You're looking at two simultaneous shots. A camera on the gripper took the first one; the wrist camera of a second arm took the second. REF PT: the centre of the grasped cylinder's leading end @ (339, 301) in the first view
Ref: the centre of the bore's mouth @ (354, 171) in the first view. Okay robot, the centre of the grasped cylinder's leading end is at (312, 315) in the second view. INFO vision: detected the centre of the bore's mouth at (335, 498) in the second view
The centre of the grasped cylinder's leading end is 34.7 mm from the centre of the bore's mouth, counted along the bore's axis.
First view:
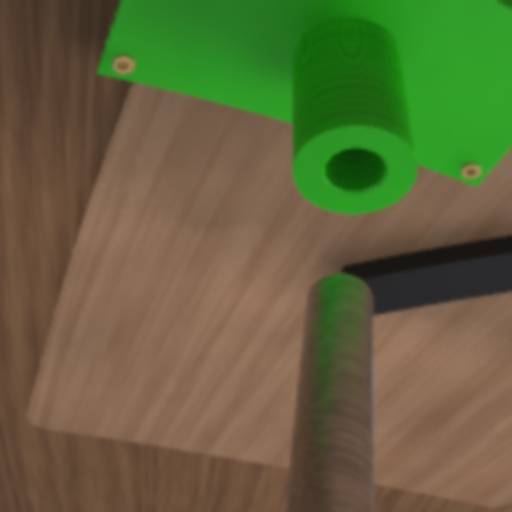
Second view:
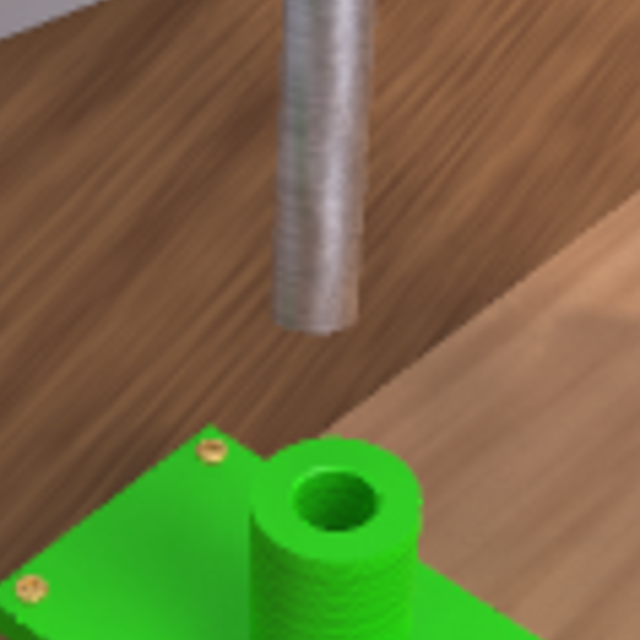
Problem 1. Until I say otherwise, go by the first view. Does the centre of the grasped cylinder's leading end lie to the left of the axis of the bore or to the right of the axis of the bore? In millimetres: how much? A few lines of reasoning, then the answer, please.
Tip at (339, 301), bore at (354, 171)
Gap along the axis ≈ 34.7 mm
Pushed straight in, it lands at (333, 174)
Its miss has a component of 21.5 px to the left
Scale that way ≈ 5.0 px/mm
Offset = 21.5 / 5.0 = 4.3 mm
Answer: left, 4.3 mm

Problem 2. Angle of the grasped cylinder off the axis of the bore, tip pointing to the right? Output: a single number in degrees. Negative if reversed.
+3

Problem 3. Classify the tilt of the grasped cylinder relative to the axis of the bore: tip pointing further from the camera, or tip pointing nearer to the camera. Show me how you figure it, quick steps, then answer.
If it were straight, the grasped cylinder would be seen about 51° from end-on
It's seen about 32° from end-on
Its tail end leans 51 - 32 = 19° nearer to the camera, so its tip points further from the camera
Answer: further
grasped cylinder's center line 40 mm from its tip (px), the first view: (332, 448)
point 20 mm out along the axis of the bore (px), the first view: (359, 240)
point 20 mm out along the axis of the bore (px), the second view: (340, 398)
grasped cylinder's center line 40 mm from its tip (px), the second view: (328, 21)
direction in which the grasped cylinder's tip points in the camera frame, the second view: [-0.03, 0.87, 0.50]
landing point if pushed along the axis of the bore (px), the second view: (306, 494)
